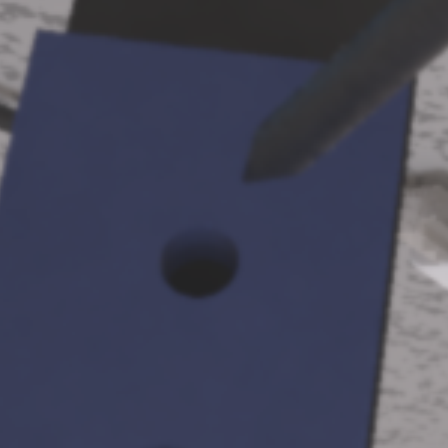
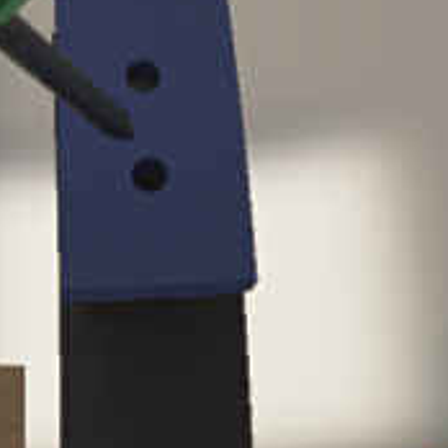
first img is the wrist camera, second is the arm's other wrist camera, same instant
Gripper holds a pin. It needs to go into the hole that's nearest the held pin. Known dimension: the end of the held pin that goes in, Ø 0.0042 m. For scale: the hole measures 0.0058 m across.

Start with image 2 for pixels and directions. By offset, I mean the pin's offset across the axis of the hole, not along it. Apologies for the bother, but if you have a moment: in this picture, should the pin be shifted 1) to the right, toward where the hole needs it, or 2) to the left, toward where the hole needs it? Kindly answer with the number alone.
1
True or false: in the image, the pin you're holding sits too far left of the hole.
True
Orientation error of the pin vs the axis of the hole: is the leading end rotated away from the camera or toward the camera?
away
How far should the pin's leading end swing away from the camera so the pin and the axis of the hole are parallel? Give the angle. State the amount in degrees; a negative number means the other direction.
-6.0
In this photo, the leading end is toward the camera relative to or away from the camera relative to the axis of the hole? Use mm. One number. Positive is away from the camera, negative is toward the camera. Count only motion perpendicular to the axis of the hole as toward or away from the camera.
-0.9
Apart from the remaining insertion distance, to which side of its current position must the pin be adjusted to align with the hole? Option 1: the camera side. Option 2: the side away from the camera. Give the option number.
2
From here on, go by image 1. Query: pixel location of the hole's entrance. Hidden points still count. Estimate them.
x=199, y=261
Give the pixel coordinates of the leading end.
x=246, y=179
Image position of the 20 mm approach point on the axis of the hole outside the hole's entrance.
x=194, y=160
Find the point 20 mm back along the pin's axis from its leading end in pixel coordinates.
x=371, y=67
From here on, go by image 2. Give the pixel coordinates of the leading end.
x=132, y=138
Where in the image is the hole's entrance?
x=149, y=174
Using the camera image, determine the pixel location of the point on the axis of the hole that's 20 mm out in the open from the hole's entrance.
x=157, y=126
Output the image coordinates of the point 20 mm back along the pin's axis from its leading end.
x=76, y=90
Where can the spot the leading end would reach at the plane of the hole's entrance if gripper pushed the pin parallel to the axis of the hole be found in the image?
x=128, y=177
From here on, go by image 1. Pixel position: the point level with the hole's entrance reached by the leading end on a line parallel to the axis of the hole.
x=245, y=262
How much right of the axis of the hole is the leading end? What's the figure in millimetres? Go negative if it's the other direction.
3.4
